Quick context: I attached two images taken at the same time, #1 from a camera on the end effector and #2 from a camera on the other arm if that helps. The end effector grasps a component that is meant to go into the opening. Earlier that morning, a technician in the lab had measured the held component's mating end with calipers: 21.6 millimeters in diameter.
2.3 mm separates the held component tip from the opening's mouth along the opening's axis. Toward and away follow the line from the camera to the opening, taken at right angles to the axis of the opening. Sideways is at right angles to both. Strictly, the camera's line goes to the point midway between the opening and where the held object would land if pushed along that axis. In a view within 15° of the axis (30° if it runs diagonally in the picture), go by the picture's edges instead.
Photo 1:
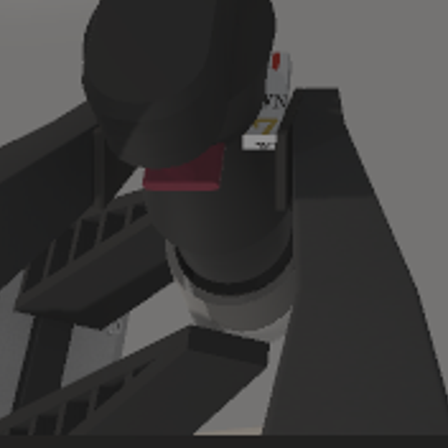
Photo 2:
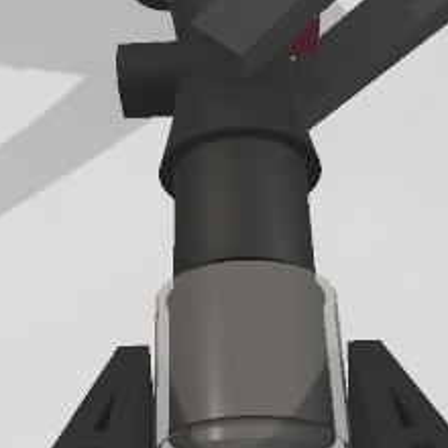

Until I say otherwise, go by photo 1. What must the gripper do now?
It's lined up and straight, so guide it straight in.

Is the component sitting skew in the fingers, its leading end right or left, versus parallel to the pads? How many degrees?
0 deg

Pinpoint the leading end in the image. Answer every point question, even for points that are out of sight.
(235, 226)

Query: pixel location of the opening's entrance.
(237, 231)

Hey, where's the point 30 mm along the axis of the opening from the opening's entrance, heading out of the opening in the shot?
(216, 158)

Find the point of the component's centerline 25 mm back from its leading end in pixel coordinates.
(218, 165)

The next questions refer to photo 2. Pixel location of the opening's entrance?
(245, 302)

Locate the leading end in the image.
(244, 288)

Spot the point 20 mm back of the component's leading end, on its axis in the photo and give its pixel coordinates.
(239, 177)

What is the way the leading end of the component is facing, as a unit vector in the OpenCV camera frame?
[-0.02, 0.82, -0.58]

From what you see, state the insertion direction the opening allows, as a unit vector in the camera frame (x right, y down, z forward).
[-0.01, 0.82, -0.58]

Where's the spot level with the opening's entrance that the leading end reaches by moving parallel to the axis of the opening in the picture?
(245, 302)

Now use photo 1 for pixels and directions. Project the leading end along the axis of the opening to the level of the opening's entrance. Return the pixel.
(237, 231)
